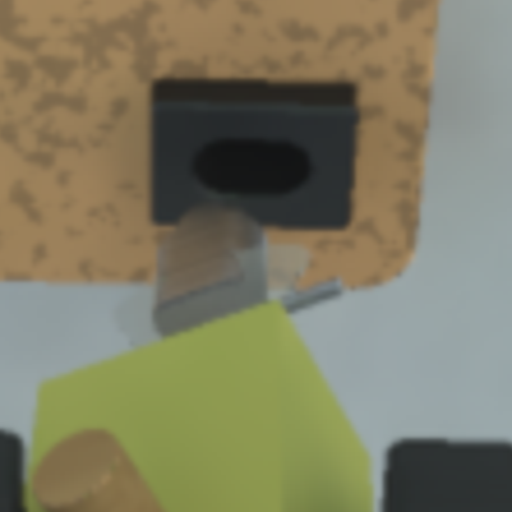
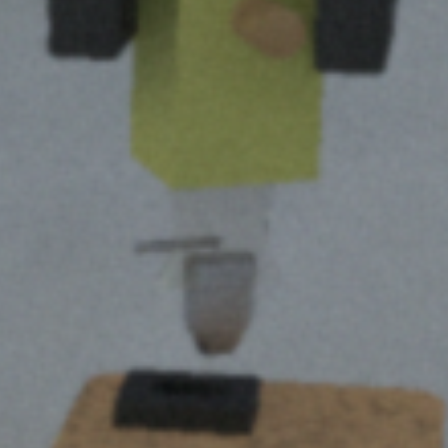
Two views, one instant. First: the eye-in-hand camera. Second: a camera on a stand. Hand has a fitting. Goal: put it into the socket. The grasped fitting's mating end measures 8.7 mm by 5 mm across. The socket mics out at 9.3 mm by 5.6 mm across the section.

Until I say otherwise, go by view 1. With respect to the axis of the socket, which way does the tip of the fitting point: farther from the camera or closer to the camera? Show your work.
If it were straight, the fitting would be seen about 40° from end-on
It's seen about 38° from end-on
Its back end leans 40 - 38 = 2° closer to the camera, so its tip points farther from the camera
So: farther

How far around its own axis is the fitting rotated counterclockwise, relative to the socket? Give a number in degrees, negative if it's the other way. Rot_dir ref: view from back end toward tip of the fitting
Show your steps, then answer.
Across its tip, its midline runs from x=187, y=222 to x=237, y=204
Matched to the socket, that would run from x=185, y=212 to x=240, y=214
So it's rolled about 26° counterclockwise
So: 26

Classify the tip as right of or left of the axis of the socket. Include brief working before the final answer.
Tip at x=212, y=213, socket at x=252, y=170
Gap along the axis ≈ 4.3 mm
Pushed straight in, it lands at x=213, y=178
Its miss has a component of 38.7 px left
Scale that way ≈ 12.61 px/mm
Offset = 38.7 / 12.61 = 3.1 mm
So: left
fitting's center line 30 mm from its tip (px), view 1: x=204, y=501
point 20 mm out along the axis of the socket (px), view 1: x=252, y=349
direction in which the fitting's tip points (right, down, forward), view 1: [0.00, -0.50, 0.87]
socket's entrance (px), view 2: x=188, y=386
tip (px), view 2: x=216, y=351
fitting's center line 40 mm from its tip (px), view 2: x=228, y=21
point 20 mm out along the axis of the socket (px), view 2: x=194, y=223
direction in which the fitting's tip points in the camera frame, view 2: [-0.05, 0.98, 0.22]
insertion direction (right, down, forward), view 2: [-0.05, 0.98, 0.19]
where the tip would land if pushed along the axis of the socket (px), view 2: x=215, y=386
